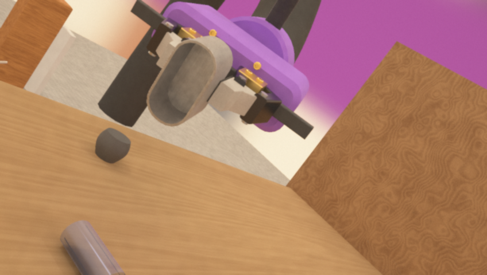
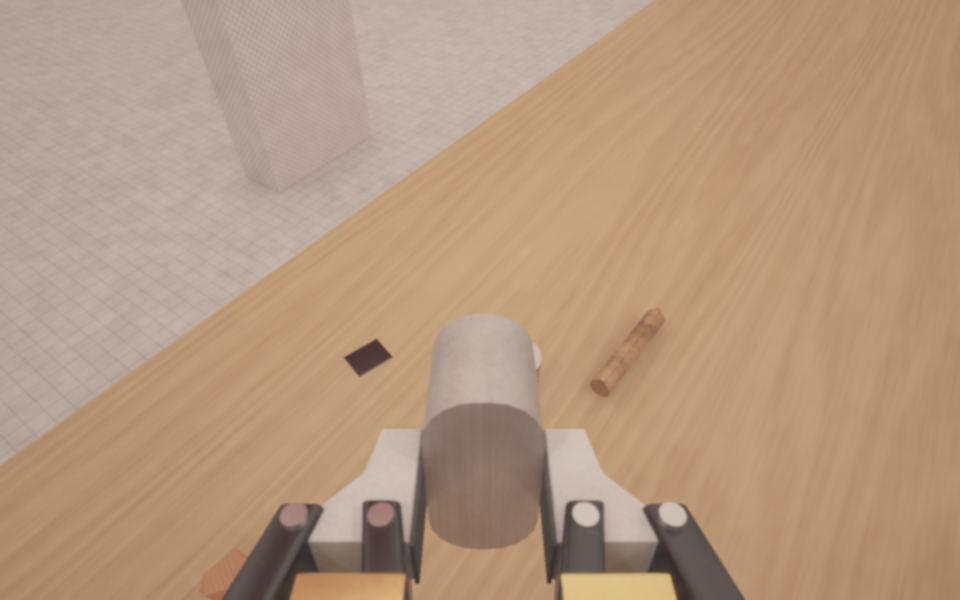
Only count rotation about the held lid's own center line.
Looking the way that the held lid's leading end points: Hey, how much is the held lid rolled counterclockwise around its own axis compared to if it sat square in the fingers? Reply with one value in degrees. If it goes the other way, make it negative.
0
